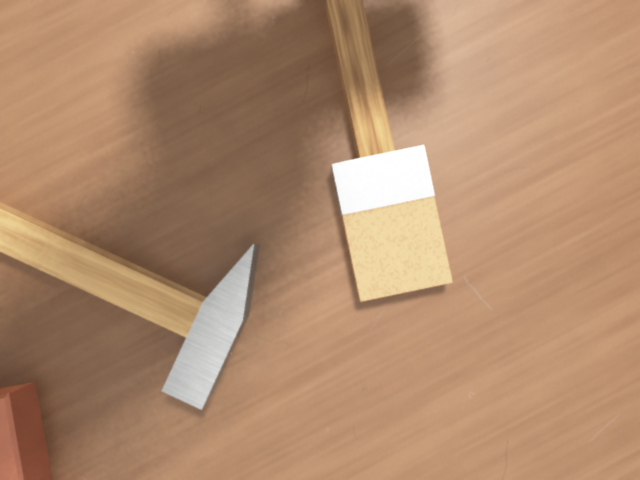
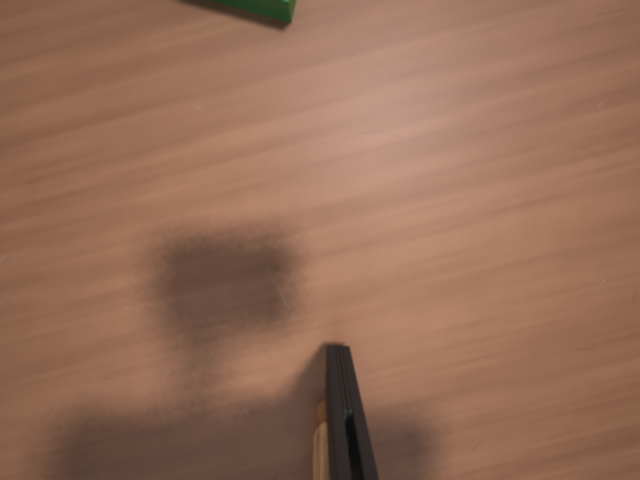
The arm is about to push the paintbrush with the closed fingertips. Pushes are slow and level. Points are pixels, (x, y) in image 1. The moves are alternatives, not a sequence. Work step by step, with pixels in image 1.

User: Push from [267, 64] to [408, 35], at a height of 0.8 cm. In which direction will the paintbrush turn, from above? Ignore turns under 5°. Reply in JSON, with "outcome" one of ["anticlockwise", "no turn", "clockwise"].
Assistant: Center of mass: [378, 166]
Looking along the push, its line passes 6.4 cm left of the center of mass.
Pushing on the left turns it clockwise.
Answer: {"outcome": "clockwise"}

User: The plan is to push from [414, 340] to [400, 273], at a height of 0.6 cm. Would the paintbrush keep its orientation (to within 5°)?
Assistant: Center of mass: [378, 166]
The line of the push goes through the center of mass.
That leaves almost no lever to turn it.
Answer: Yes.

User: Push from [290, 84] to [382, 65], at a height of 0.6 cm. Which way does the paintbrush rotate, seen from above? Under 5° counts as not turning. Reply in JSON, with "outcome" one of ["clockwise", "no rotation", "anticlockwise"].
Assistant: Center of mass: [378, 166]
Looking along the push, its line passes 5.2 cm left of the center of mass.
Pushing on the left turns it clockwise.
Answer: {"outcome": "clockwise"}
